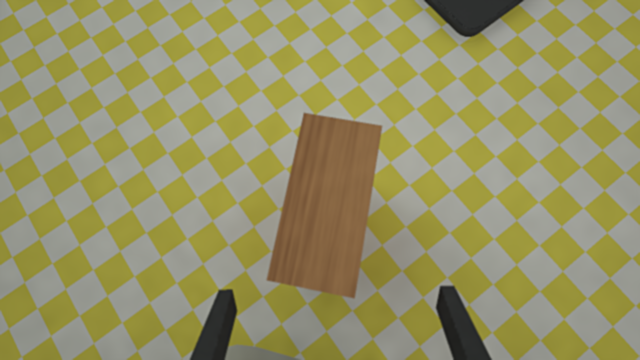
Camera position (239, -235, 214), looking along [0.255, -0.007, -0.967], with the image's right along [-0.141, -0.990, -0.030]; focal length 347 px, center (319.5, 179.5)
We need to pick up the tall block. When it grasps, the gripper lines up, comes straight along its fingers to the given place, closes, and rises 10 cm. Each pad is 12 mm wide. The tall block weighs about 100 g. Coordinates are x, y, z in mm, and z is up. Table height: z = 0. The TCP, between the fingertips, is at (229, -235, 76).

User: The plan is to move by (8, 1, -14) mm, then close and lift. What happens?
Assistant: It's held firmly, and lifts cleanly.

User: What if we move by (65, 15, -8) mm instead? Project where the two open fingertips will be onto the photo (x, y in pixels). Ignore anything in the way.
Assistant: (195, 152) and (364, 148)

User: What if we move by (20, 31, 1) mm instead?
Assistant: (151, 260) and (346, 256)

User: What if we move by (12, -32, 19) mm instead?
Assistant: (310, 253) and (540, 248)

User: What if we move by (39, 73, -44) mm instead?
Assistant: (113, 237) and (256, 234)
